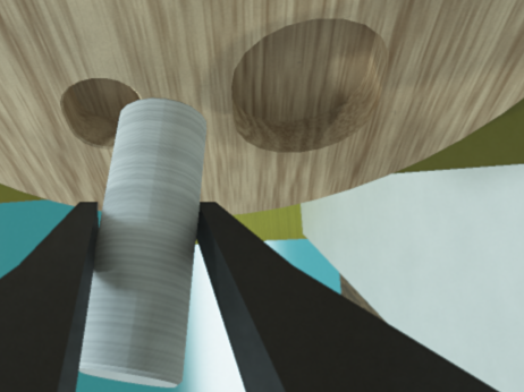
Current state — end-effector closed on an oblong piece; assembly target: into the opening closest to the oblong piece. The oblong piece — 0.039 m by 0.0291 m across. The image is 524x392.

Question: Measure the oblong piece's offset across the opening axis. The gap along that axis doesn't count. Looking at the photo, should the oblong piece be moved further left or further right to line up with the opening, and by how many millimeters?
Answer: Further left, 20.6 mm
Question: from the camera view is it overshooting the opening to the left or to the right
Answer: to the right
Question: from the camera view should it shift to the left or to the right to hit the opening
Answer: to the left
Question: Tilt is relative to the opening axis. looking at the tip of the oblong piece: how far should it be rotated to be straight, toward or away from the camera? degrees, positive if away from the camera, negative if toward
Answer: +9°
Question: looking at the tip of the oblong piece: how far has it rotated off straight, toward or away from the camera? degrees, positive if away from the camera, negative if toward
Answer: -9°
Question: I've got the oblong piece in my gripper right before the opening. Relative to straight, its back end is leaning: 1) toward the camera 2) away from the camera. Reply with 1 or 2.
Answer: 2
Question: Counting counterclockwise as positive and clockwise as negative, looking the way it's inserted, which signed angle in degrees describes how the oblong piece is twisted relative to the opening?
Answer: -12°
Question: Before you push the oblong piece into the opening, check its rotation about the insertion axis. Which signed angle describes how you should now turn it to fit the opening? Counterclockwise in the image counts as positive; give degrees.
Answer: +12°
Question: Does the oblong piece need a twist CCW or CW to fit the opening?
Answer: It needs a 12° twist CCW.
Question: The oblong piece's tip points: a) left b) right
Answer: b
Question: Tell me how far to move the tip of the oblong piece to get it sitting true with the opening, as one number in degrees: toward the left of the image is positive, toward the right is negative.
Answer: 6°
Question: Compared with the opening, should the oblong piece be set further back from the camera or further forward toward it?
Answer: Further back
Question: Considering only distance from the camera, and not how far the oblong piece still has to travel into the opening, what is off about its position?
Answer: It is too close to the camera
